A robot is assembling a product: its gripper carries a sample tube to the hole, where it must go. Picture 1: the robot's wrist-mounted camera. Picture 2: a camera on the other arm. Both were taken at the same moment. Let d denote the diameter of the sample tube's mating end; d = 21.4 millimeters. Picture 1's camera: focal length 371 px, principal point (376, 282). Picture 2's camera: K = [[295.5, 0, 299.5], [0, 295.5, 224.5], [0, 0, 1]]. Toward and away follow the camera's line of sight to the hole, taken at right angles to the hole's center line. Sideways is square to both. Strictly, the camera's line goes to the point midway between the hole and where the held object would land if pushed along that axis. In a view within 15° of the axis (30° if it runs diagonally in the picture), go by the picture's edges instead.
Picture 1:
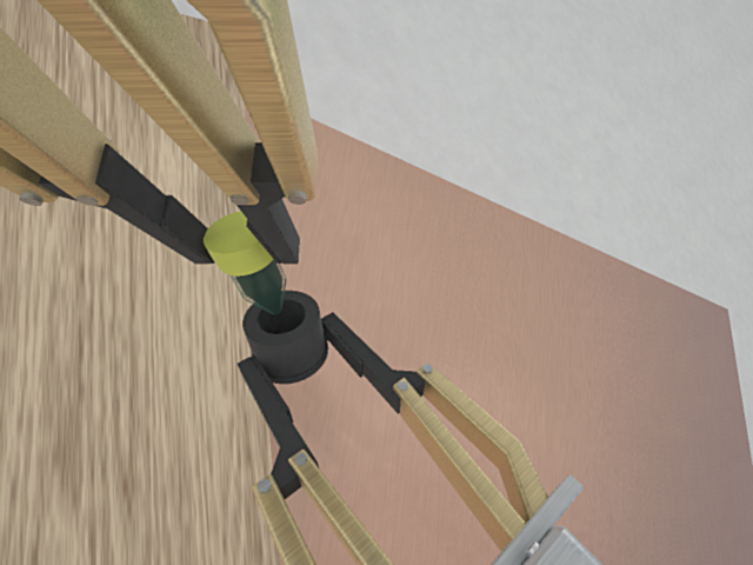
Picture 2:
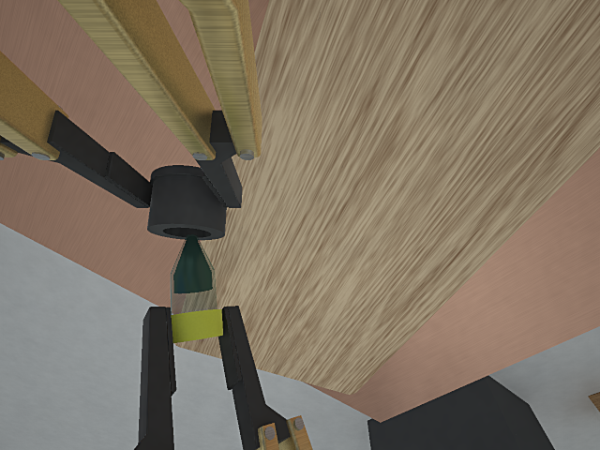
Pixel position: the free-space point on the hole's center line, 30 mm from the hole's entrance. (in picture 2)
(181, 293)
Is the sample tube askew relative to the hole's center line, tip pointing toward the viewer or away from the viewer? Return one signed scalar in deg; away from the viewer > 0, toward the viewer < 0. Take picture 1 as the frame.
4.6
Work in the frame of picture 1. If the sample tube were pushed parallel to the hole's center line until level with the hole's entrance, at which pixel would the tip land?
(276, 311)
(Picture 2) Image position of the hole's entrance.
(187, 233)
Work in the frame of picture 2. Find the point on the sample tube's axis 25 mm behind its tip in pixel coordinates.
(193, 283)
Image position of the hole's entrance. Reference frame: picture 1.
(281, 316)
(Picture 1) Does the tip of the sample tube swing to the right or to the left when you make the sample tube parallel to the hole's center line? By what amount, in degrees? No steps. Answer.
7.1 degrees left
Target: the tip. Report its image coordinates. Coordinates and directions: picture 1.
(276, 310)
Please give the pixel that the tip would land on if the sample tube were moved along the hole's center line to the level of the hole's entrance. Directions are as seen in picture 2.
(191, 235)
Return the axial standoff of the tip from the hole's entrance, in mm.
0.5
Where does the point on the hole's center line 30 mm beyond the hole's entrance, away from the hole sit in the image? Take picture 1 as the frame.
(268, 268)
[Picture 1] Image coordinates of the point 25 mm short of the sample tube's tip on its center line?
(259, 276)
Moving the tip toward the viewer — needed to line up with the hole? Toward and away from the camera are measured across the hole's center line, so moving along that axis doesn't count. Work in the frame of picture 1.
Yes
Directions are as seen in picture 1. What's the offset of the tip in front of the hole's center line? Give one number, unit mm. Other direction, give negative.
-4.3
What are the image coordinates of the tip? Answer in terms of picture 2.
(191, 236)
